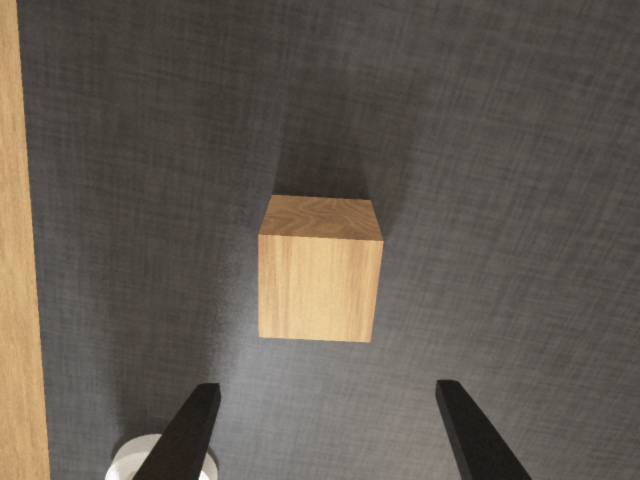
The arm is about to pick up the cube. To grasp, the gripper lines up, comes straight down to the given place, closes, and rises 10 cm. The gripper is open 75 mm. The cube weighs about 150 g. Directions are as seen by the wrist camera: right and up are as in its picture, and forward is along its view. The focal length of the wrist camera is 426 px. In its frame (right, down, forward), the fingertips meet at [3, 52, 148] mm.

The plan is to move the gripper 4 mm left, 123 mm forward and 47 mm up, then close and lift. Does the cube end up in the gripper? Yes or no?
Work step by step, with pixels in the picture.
Open fingertips: [258, 247] and [376, 245]
Their height above the table: 11 mm
Way in: clear.
The fingers overlap it by 51 mm from their tips.
Width at the pads: 62 mm
Once gripped, the pads press on it about 5° from head-on.
Weight: about 150 g
Center of mass: [318, 264], 2 mm horizontally from the middle of where it's gripped
The pads can hold that.
Answer: Yes

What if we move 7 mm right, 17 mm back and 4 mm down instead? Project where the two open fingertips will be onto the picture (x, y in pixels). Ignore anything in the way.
[229, 421] and [472, 418]

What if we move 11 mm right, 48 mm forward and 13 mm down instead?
[267, 380] and [430, 378]

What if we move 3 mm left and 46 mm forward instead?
[238, 354] and [402, 351]

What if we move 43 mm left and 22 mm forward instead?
[124, 370] and [312, 367]
